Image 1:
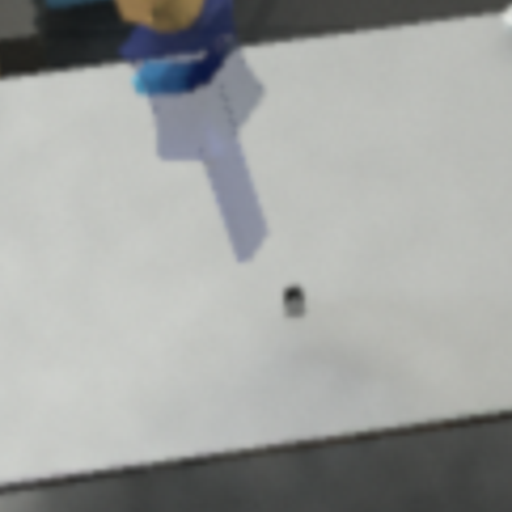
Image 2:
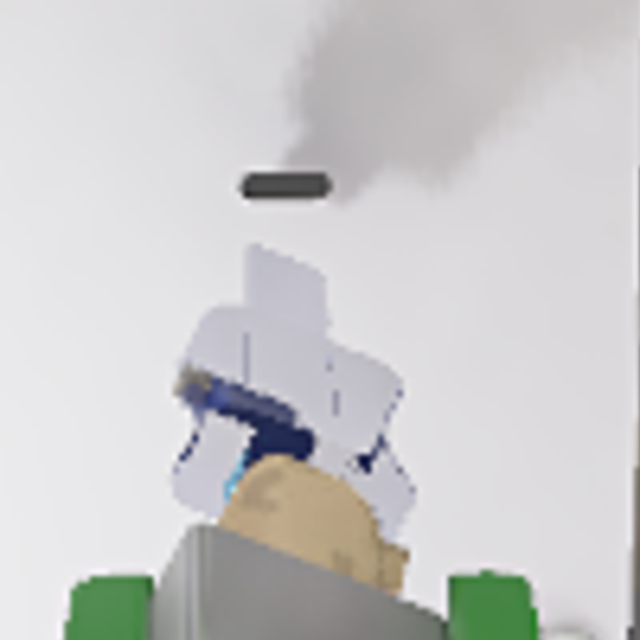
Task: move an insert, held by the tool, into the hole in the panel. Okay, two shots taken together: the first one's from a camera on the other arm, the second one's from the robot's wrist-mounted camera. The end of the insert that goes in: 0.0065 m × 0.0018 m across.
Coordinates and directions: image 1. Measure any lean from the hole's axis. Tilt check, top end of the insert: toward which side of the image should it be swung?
Right
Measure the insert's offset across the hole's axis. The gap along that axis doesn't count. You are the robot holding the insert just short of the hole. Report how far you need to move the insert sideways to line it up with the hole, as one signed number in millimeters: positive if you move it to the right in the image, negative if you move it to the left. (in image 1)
+3.5 mm
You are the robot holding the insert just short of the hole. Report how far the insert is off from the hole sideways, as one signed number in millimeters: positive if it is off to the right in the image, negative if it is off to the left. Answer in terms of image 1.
-3.5 mm
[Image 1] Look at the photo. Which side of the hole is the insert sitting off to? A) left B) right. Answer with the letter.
A
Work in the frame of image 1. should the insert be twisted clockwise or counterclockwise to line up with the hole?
counterclockwise
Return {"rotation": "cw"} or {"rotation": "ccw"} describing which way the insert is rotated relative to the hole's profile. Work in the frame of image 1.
{"rotation": "cw"}
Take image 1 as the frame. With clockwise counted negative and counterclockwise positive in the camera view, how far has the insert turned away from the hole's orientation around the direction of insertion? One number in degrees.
-26°
